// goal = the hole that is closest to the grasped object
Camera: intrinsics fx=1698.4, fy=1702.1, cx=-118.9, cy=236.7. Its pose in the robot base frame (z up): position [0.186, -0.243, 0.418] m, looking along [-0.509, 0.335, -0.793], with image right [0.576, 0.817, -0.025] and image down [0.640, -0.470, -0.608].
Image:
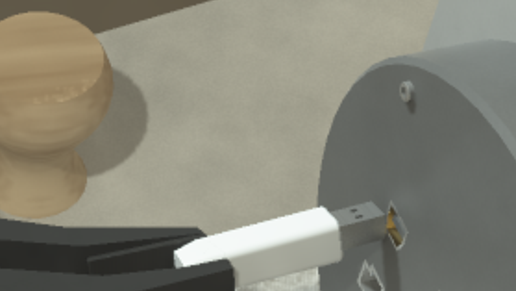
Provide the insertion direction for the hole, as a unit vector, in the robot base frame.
[0.38, 0.93, 0.00]

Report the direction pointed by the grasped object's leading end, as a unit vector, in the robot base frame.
[0.37, 0.92, 0.09]

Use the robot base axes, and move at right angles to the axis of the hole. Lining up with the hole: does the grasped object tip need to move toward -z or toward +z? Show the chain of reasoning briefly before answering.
Move toward the bottom of the picture ≈ 2.4 mm, along [0.77, -0.31, -0.56]
Move away from the viewer ≈ -3.9 mm, along [-0.52, 0.21, -0.83]
z: 2.4 × -0.56 + -3.9 × -0.83 = 1.9 mm
So: +z

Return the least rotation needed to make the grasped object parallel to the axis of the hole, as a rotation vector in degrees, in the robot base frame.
[-5, 2, 0]

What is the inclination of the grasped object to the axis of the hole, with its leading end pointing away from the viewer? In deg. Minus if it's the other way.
-4

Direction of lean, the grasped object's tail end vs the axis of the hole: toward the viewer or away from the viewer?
away

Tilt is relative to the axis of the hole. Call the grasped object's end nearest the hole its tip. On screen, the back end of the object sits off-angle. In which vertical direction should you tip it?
Up

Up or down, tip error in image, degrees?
Up 3°

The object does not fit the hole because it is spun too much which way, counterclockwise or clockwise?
counterclockwise

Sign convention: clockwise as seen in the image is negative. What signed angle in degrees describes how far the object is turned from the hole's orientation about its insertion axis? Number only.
26

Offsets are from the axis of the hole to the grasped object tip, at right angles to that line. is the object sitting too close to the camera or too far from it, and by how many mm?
too far from the camera, 3.9 mm
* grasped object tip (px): (379, 220)
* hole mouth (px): (395, 228)
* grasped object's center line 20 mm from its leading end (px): (301, 241)
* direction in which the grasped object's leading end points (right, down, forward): [0.97, -0.25, 0.05]
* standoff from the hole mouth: 1.8 mm
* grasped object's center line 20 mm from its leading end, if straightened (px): (302, 236)
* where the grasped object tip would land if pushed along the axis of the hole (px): (386, 219)
